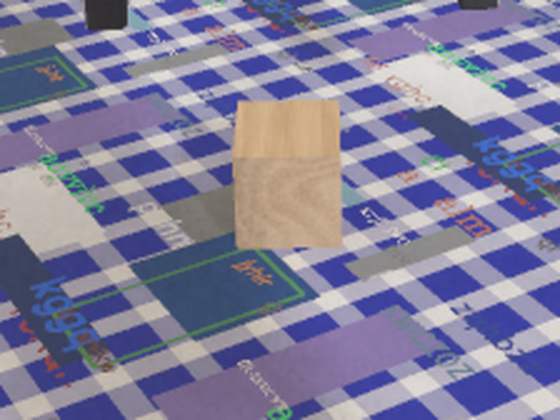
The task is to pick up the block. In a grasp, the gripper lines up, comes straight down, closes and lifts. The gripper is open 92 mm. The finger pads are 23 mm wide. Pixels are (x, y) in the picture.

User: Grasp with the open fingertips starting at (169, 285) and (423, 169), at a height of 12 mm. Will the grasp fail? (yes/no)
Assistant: yes
